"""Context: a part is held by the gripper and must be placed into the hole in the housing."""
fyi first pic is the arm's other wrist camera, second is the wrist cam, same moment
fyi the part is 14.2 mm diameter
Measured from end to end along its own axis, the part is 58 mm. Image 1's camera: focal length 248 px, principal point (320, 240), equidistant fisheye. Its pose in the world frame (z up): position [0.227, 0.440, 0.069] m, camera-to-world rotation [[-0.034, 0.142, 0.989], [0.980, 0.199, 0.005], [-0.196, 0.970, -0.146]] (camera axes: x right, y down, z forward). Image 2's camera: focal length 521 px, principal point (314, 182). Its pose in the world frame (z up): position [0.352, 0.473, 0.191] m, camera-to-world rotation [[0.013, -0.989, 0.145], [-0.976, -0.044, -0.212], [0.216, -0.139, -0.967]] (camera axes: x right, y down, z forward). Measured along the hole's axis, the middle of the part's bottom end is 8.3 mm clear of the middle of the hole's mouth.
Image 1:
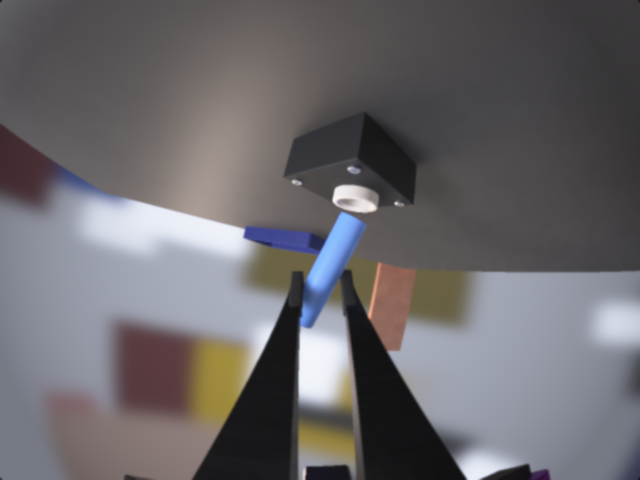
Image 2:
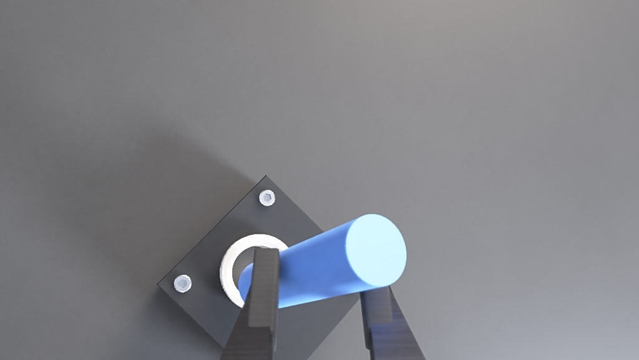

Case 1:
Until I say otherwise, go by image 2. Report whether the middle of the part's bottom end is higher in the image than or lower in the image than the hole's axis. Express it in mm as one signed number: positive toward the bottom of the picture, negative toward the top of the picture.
+3.7
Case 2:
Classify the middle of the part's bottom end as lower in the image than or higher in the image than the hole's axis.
lower
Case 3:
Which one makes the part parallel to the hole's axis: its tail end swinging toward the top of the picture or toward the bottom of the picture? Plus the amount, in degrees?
down, 10 degrees
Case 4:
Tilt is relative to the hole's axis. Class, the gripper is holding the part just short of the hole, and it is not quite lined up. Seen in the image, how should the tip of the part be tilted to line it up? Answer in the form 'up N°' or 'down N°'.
up 10°
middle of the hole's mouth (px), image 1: (355, 205)
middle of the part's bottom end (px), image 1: (353, 219)
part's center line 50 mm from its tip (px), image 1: (307, 307)
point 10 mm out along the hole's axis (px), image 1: (351, 223)
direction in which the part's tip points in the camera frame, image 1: [0.46, -0.89, -0.03]
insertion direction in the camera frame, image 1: [0.20, -0.97, 0.15]
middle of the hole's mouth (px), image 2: (259, 272)
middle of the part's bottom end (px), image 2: (261, 286)
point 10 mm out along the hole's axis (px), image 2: (263, 273)
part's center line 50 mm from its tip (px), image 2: (354, 256)
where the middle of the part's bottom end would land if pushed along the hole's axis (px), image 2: (258, 284)
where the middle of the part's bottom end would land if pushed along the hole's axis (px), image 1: (356, 203)
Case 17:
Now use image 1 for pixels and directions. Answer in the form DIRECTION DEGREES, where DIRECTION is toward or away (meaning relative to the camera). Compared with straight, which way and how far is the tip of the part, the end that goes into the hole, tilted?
toward 8
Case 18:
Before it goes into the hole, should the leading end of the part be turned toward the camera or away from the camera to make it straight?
away
